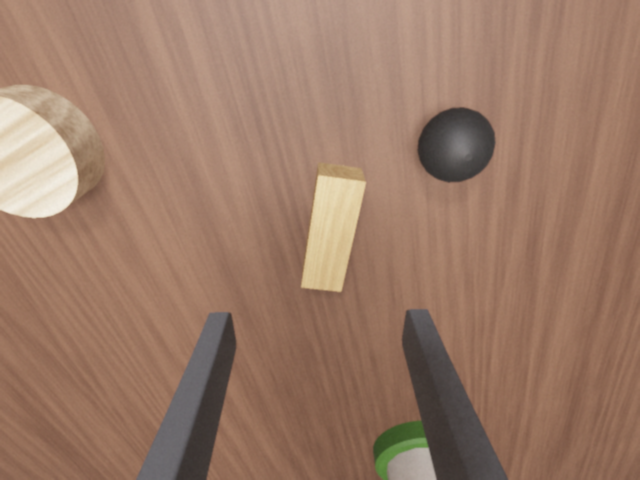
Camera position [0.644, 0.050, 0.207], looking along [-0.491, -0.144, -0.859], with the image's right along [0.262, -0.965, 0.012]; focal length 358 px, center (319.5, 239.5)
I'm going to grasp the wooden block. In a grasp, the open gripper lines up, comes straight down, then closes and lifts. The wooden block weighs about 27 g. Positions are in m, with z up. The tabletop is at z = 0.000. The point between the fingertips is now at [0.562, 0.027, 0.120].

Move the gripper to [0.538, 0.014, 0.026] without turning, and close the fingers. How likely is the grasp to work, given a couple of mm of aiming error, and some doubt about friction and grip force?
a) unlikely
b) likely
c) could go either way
a

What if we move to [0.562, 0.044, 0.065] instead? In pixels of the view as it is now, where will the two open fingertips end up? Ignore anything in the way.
[219, 233] and [342, 231]

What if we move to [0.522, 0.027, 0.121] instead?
[218, 403] and [365, 400]

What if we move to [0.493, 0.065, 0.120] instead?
[116, 430] and [253, 428]

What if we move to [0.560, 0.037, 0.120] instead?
[202, 325] and [372, 323]
